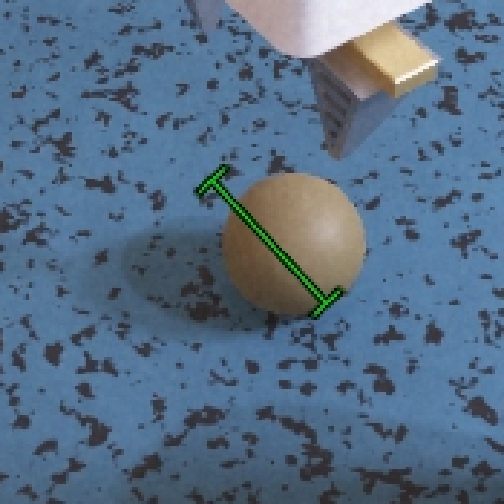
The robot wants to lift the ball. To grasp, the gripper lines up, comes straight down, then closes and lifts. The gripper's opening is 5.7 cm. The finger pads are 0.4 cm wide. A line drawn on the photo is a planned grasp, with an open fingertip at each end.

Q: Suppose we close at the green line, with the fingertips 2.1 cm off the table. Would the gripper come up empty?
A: No
